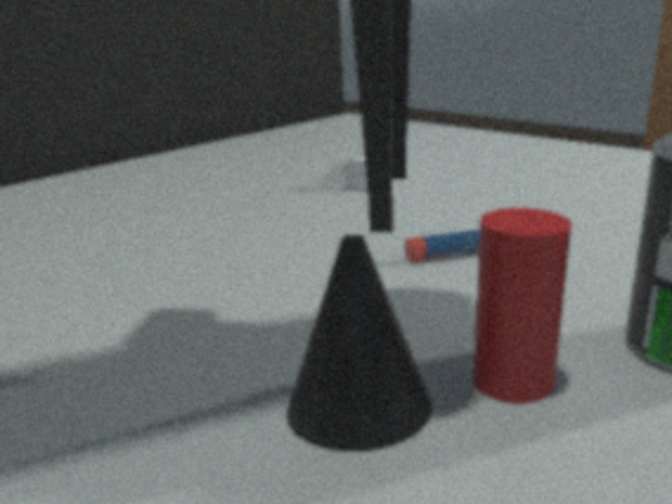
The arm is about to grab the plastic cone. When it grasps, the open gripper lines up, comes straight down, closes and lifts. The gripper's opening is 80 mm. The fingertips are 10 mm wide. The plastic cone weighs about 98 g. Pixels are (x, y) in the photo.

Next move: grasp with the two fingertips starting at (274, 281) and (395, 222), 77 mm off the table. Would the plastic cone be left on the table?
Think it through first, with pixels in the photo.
Way in: clear.
The fingers overlap it by 5 mm from their tips.
Width at the pads: 12 mm
Once gripped, the pads press on it about 20° from head-on.
Weight: about 98 g
Center of mass: (358, 362), 3 mm horizontally from the middle of where it's gripped
The pads can hold that.
Answer: No.
